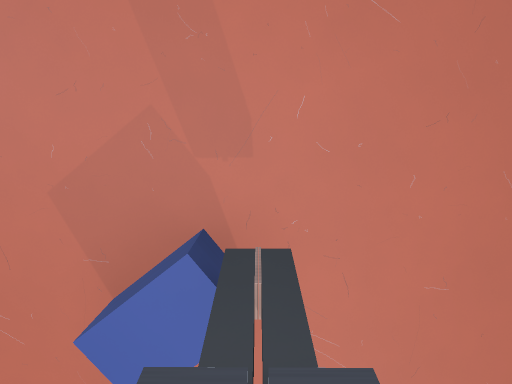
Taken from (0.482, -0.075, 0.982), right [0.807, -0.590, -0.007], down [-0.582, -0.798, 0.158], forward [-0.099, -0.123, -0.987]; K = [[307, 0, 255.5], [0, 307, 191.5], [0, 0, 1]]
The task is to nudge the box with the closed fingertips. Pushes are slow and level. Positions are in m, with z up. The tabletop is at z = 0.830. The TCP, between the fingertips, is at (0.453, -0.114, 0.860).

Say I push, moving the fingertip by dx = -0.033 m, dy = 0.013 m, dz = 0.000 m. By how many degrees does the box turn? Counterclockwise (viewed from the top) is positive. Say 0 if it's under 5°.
26

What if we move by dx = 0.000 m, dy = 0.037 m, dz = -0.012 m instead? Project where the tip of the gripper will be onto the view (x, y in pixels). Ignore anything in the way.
(208, 187)

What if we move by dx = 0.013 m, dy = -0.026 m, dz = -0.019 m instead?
(310, 272)

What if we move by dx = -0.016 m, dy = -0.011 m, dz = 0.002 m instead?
(241, 304)
